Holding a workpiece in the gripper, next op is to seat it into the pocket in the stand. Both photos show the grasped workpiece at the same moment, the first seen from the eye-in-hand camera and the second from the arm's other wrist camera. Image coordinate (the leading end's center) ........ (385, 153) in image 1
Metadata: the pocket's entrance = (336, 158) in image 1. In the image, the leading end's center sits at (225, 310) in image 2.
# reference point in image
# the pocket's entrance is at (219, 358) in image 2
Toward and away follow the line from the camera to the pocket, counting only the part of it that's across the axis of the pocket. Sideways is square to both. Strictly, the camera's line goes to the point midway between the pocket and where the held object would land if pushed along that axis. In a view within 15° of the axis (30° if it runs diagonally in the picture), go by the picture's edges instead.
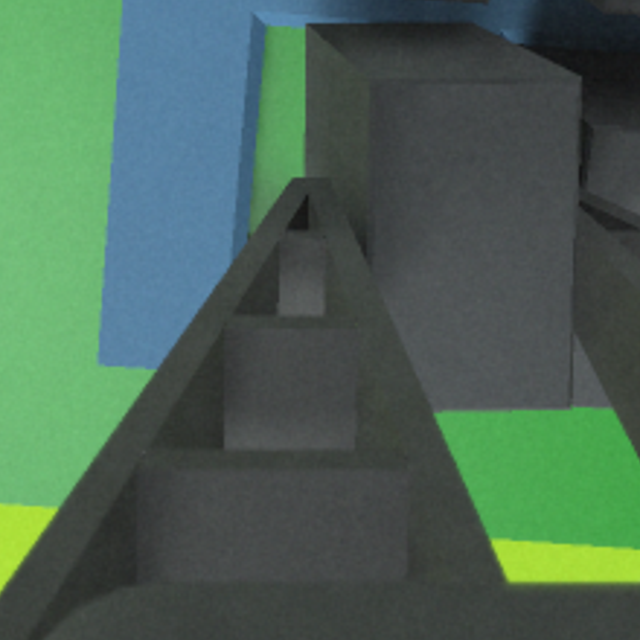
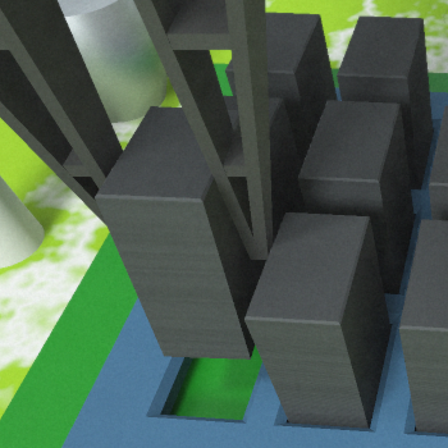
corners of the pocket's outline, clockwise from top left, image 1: (267, 28), (429, 40), (402, 284), (245, 273)
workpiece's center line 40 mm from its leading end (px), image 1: (462, 236)
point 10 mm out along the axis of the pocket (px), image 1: (343, 181)
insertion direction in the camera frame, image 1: [0.01, -0.21, 0.98]
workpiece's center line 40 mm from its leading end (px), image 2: (180, 169)
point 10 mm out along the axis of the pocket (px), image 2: (206, 333)
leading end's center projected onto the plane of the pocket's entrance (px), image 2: (241, 344)
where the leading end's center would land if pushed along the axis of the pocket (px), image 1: (372, 124)

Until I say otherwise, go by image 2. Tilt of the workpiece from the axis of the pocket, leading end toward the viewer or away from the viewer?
toward

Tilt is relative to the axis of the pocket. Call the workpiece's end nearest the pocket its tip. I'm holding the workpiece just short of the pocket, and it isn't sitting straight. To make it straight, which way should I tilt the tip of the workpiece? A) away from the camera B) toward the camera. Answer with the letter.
A

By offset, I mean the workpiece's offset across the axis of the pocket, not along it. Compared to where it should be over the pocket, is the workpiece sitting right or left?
right

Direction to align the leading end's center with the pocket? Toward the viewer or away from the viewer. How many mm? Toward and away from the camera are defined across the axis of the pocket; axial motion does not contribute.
toward, 1.4 mm

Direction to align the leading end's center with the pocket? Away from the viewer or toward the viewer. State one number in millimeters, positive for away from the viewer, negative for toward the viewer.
-1.4

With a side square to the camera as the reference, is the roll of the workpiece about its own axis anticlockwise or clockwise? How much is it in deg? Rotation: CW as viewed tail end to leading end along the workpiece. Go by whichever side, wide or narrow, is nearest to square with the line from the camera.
clockwise, 26 deg

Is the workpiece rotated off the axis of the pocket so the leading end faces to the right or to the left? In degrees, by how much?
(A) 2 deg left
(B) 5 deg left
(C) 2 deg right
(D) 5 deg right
B

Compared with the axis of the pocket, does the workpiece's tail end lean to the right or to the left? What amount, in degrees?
right, 5 deg

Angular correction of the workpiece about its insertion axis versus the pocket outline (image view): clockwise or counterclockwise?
clockwise
